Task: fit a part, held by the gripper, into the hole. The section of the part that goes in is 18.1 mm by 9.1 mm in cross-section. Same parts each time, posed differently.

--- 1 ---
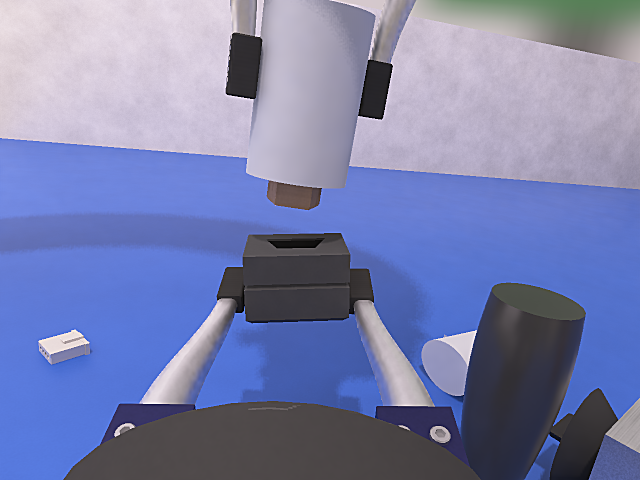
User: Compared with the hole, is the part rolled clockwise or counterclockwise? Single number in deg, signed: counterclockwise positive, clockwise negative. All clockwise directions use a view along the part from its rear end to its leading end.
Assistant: -3
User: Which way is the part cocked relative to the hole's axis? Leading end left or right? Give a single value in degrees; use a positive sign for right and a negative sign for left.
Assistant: -9
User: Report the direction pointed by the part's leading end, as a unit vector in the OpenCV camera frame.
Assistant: [-0.15, 0.95, 0.28]
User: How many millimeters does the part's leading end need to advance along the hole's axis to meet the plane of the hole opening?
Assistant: 12.7 mm

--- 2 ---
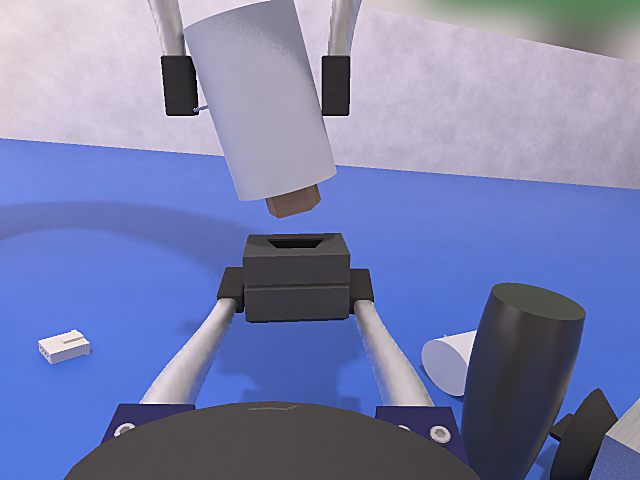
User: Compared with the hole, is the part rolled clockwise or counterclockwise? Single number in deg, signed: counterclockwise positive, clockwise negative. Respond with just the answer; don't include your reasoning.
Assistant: -3
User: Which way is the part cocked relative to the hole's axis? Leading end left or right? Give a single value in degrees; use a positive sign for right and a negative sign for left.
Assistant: 15
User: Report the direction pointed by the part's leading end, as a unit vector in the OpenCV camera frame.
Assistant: [0.26, 0.92, 0.31]
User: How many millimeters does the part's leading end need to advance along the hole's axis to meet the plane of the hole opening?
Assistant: 11.1 mm

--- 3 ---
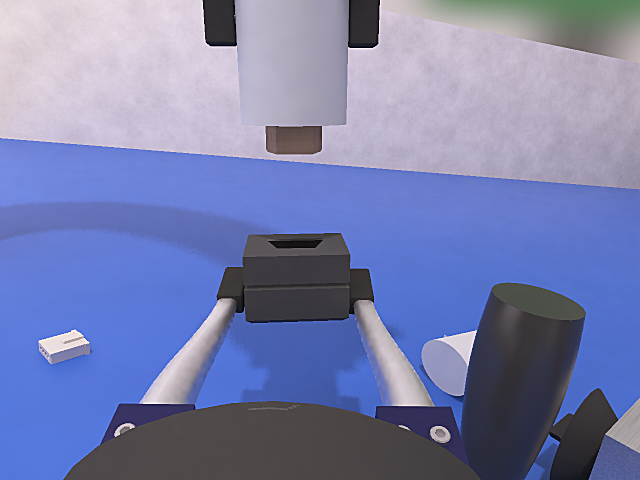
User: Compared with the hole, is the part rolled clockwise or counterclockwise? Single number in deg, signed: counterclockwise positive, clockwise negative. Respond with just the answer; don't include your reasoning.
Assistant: 0
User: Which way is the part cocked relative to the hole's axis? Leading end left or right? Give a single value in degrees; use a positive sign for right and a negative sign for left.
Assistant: 0
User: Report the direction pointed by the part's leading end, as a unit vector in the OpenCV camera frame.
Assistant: [0.00, 0.96, 0.29]
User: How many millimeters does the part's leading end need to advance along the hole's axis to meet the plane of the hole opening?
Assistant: 29.9 mm
